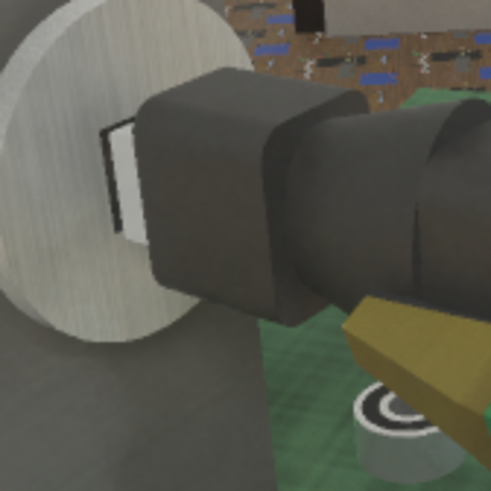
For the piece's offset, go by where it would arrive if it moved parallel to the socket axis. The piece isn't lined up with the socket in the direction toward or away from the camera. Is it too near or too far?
Too near

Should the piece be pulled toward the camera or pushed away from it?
pushed

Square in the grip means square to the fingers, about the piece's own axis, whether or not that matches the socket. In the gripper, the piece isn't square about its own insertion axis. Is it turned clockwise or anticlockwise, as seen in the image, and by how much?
clockwise, 20°
